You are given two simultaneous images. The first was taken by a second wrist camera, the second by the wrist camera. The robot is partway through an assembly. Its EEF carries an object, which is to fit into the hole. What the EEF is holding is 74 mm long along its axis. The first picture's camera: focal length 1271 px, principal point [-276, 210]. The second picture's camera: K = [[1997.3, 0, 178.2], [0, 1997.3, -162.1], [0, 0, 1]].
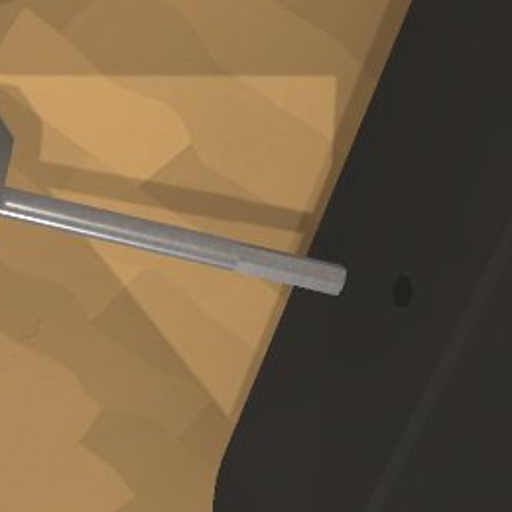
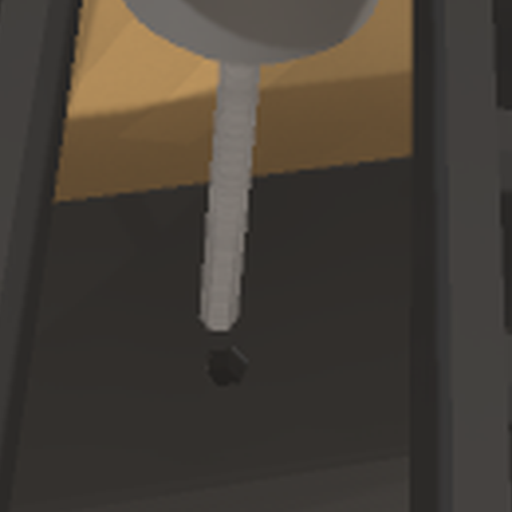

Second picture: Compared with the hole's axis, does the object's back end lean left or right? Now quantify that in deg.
left, 5 degrees

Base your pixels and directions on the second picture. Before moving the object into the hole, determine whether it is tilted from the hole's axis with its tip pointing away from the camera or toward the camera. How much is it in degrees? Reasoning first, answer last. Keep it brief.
Tip at [218, 319]
30 mm back along its center line: [241, 41]
If it were straight, that would be at [262, 120]
The difference has a component of 79.9 px away from the camera
At about 11.53 px/mm, that's 79.9 / 11.53 = 6.9 mm
Its back end leans asin(6.9 / 30) = 13° that way, so its tip points toward the camera
Final answer: toward, 13 degrees

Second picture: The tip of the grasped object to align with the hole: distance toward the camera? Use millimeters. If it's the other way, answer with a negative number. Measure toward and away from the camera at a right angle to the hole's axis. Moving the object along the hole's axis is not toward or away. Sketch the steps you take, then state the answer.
The second picture: tip at [218, 319], hole at [225, 366]
The first picture: tip at [341, 280], hole at [400, 291]
Let g be the gap along the axis, d the offset away from the second picture's camera, and s the offset to the right in the second picture
s ≈ -1.5 mm
In the second picture it looks 3.5 mm out along the axis: 0.45 g + 0.89 d + 0.01 s = 3.5
In the first picture it looks 5.1 mm out along the axis: 0.86 g + 0.3 d - 0.42 s = 5.1
Solving: g = 4.6 mm, d = 1.6 mm
Final answer: +1.6

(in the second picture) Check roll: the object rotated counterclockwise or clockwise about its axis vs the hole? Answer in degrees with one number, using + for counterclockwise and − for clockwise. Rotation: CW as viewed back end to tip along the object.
-16

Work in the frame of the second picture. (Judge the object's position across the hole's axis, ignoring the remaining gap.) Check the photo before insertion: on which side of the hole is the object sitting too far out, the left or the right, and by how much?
The left, 1.5 mm
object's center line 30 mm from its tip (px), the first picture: [31, 207]
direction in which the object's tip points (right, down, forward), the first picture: [0.96, 0.23, -0.16]
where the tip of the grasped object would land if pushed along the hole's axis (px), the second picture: [212, 345]
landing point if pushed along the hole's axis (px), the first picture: [388, 285]
